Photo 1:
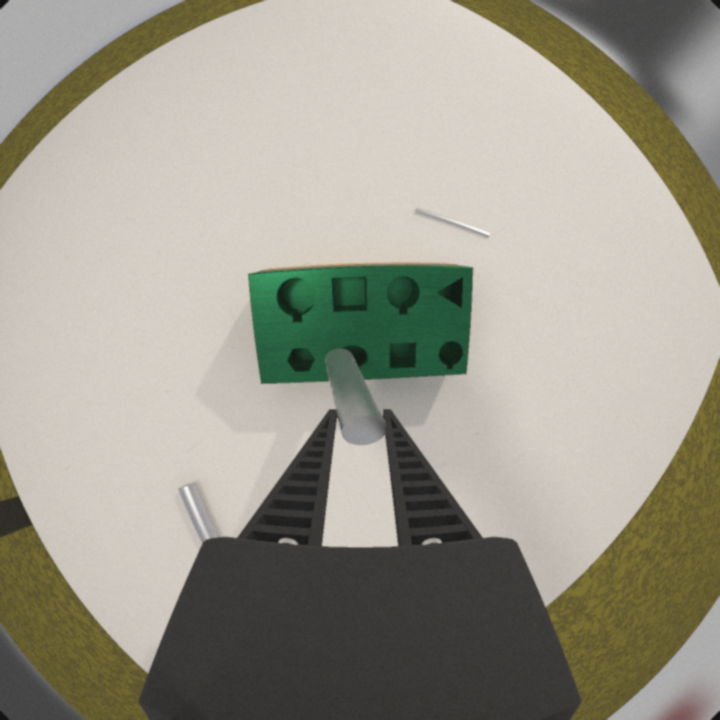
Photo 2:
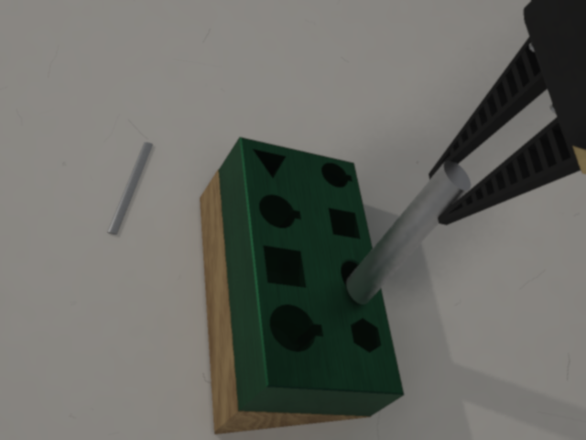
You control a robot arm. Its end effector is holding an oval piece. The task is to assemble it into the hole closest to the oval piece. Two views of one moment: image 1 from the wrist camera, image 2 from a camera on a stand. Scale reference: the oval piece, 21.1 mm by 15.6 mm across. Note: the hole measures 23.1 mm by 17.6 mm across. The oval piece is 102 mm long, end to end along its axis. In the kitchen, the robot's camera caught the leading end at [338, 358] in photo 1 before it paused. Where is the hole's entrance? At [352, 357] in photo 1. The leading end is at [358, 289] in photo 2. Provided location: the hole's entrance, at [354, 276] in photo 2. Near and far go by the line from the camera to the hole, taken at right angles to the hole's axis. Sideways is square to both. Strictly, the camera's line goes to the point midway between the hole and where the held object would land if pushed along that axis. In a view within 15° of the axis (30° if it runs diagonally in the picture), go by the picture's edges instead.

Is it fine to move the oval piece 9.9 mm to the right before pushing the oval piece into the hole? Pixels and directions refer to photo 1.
No. Tilt the oval piece's rear end 7.0° to the left, pivoting on its leading end. Then make that move, and slide it straight in.
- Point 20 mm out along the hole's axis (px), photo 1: [352, 367]
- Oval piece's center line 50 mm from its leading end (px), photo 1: [348, 385]
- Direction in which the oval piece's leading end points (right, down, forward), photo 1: [-0.17, -0.32, 0.93]
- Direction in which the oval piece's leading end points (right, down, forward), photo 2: [-0.43, 0.63, 0.64]
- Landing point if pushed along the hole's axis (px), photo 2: [356, 290]
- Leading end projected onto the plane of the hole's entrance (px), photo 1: [338, 357]
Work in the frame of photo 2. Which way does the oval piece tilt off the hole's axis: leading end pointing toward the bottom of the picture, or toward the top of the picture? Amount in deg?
Down, 5.3°
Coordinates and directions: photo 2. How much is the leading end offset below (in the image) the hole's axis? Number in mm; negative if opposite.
7.3
